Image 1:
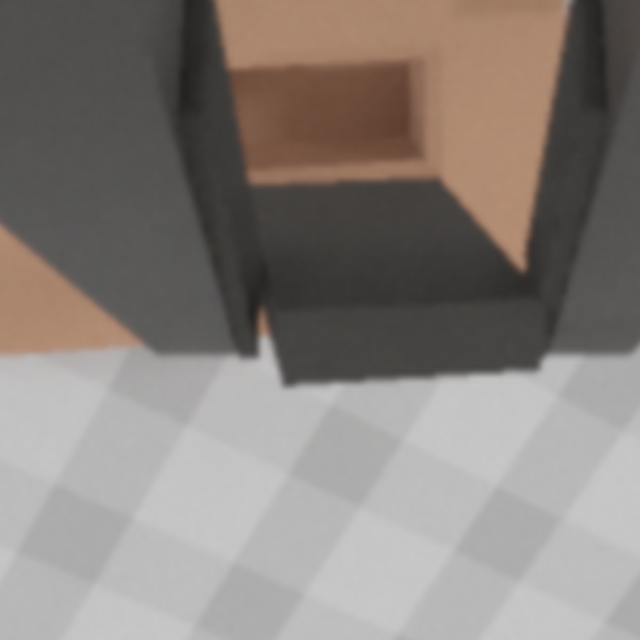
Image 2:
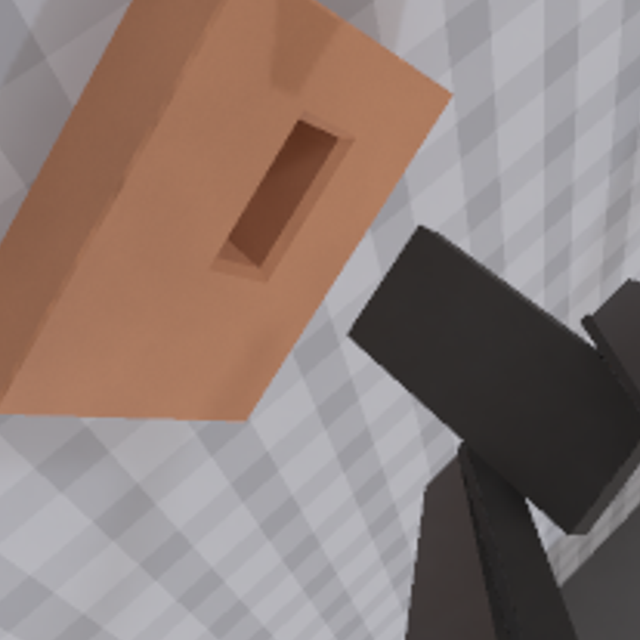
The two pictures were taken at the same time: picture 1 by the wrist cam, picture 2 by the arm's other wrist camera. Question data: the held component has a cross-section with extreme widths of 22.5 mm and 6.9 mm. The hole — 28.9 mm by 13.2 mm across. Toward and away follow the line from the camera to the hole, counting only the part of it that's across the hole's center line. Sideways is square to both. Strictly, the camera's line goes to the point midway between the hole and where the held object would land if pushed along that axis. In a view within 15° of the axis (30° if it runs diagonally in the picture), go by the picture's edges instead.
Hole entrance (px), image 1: (316, 119)
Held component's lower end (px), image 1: (341, 209)
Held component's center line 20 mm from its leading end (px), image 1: (365, 254)
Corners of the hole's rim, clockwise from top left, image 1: (199, 72), (427, 60), (429, 163), (207, 177)
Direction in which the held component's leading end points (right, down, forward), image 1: [-0.16, -0.38, 0.91]
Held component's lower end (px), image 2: (392, 283)
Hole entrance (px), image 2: (284, 201)
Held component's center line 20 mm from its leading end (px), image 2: (476, 351)
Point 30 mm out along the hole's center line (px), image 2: (398, 294)
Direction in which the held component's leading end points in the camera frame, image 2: [-0.61, -0.53, 0.59]
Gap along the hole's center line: 25 mm
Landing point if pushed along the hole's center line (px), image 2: (297, 207)
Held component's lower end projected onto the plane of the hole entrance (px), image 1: (317, 153)
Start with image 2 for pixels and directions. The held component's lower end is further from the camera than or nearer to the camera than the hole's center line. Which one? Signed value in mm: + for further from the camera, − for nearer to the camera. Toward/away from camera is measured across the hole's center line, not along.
+4
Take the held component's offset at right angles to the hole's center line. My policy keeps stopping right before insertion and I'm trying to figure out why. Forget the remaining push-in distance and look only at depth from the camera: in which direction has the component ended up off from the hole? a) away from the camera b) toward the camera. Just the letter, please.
a
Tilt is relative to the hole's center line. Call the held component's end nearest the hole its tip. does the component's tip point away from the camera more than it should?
yes
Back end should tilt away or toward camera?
away
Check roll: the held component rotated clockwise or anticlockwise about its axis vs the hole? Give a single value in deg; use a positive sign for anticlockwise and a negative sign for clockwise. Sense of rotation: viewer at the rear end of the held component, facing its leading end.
-1.3
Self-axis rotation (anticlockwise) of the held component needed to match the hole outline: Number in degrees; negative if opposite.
+1.3
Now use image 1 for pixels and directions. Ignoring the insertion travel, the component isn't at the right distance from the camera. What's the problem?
It's too far from the camera.
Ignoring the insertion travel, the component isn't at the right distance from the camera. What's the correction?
Bring it closer to the camera.
